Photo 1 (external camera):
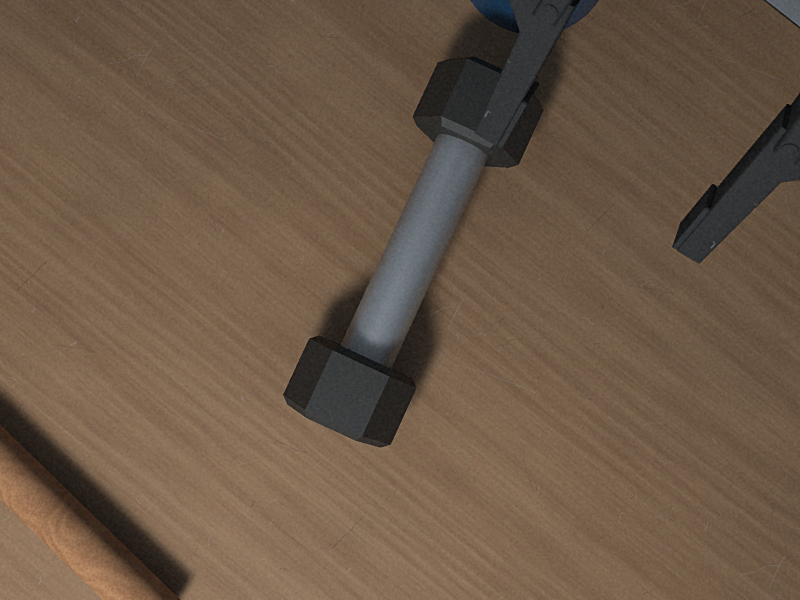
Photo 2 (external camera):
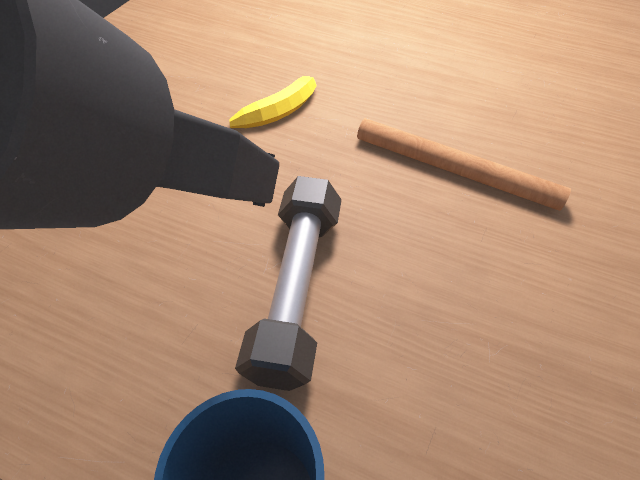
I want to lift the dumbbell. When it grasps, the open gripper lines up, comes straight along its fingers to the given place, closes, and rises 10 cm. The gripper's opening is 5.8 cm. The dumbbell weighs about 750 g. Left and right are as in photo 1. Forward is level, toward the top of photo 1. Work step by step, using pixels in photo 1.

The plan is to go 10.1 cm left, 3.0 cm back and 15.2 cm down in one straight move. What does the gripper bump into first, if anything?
Path of the gripper's tip: (591, 186) to (304, 310)
Height above the table: 14.9 cm to -0.3 cm
After 14.6 cm, a finger hits the dumbbell at (412, 317).
Answer: The dumbbell
